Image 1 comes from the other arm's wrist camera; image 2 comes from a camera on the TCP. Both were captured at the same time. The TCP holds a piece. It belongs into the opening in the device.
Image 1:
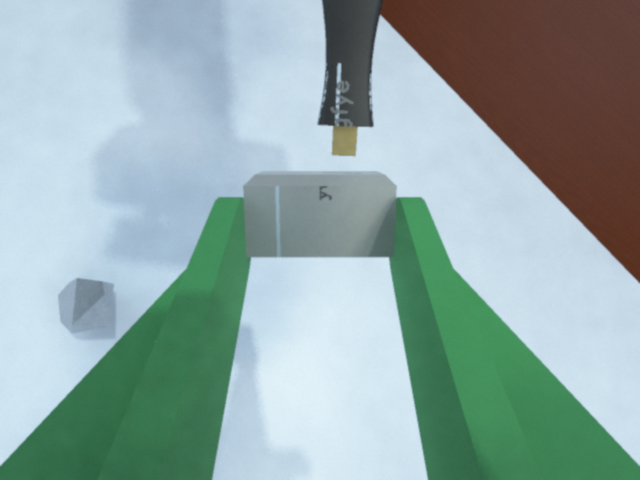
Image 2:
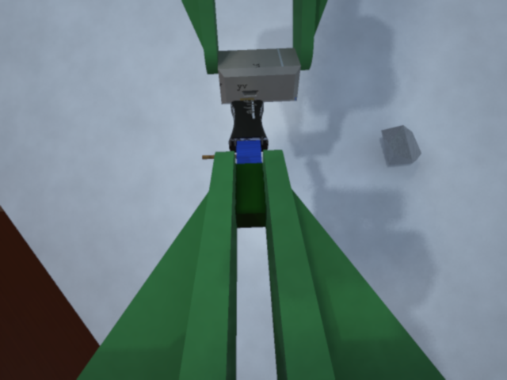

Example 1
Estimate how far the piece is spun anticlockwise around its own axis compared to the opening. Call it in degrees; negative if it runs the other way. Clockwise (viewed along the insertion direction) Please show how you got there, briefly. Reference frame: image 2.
Across its tip, its midline runs from [240, 99] to [253, 99]
Matched to the opening, that would run from [240, 99] to [253, 99]
So it's rolled about 0°
Final answer: 0

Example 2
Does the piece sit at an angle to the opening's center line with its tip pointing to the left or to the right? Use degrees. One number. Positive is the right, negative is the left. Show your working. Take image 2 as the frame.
Tip at [247, 99]
50 mm back along its center line: [250, 194]
If it were straight, that would be at [257, 210]
The difference has a component of 5.5 px to the left
At about 4.09 px/mm, that's 5.5 / 4.09 = 1.3 mm
Its rear end leans asin(1.3 / 50) = 1° that way, so its tip points to the right
Final answer: 1

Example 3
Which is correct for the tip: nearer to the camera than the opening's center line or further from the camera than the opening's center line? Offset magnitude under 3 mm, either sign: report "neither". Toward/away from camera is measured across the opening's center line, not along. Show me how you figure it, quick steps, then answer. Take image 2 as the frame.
Image 2: tip at [247, 99], opening at [250, 93]
Image 1: tip at [343, 155], opening at [336, 172]
Let g be the gap along the axis, d the offset away from image 2's camera, and s the offset to the right in image 2
s ≈ -1.4 mm
In image 2 it looks 1.9 mm out along the axis: 0.52 g + 0.85 d + 0.01 s = 1.9
In image 1 it looks 3.4 mm out along the axis: 1.0 g + 0.06 d - 0.01 s = 3.4
Solving: g = 3.4 mm, d = 0.2 mm
Final answer: neither

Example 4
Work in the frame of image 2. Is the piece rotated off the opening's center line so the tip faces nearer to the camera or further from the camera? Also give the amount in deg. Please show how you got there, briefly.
If it were straight, the piece would be seen about 33° from end-on
It's seen about 26° from end-on
Its rear end leans 33 - 26 = 7° nearer to the camera, so its tip points further from the camera
Final answer: Further, 7 degrees
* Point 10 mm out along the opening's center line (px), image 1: [337, 122]
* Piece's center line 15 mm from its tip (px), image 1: [347, 77]
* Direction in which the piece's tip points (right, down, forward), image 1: [-0.04, 0.94, 0.35]
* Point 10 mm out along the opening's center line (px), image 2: [252, 109]
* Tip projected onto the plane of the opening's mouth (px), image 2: [246, 94]
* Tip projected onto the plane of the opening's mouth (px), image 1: [343, 172]

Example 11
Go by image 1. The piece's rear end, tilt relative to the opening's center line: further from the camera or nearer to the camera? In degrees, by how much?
Nearer, 7 degrees

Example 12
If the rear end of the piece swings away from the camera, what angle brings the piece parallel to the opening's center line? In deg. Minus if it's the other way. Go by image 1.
7
